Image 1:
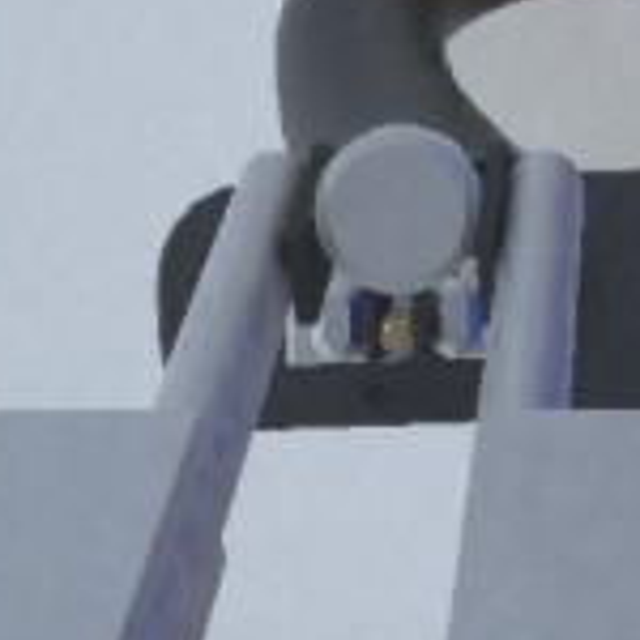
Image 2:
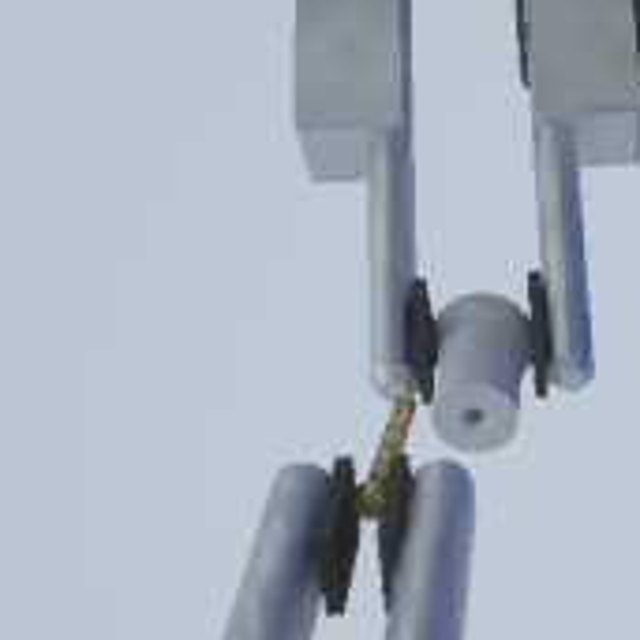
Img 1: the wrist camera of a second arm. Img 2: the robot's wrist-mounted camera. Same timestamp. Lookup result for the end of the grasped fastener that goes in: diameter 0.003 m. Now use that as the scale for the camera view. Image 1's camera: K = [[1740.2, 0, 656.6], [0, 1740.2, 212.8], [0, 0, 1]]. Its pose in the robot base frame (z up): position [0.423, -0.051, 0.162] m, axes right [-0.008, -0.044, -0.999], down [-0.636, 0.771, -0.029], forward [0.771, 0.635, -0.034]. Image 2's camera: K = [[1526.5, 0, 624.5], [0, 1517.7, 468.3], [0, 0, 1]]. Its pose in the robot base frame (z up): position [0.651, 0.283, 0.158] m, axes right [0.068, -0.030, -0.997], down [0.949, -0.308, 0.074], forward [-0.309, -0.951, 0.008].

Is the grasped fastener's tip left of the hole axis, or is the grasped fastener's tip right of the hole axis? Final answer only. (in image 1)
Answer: left
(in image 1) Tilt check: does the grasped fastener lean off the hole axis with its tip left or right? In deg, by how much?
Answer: right, 3°
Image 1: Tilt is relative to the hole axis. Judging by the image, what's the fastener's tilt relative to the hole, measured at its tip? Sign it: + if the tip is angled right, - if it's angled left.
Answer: 3°
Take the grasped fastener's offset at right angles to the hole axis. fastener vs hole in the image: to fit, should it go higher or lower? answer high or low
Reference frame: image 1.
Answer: high
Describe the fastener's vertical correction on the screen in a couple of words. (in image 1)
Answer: Move it up
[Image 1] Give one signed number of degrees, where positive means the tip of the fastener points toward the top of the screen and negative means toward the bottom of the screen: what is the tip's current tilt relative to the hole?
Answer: 6
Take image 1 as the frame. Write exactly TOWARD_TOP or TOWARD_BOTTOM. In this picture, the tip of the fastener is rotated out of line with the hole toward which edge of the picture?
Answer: TOWARD_TOP
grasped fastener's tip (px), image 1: [392, 339]
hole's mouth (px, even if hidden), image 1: [417, 188]
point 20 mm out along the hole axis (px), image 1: [430, 172]
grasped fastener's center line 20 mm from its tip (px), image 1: [398, 328]
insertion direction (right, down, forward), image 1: [0.06, 0.11, -0.99]
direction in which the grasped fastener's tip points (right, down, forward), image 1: [0.12, 0.00, -0.99]
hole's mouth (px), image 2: [474, 418]
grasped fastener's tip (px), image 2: [406, 402]
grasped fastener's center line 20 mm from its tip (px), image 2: [377, 488]
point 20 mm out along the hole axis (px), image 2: [466, 505]
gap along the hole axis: 0.0243 m
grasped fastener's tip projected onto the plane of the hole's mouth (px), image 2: [423, 300]
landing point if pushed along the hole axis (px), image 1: [371, 380]
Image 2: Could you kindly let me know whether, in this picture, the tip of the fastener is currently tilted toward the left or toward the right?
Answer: The tip is tilted toward the right.
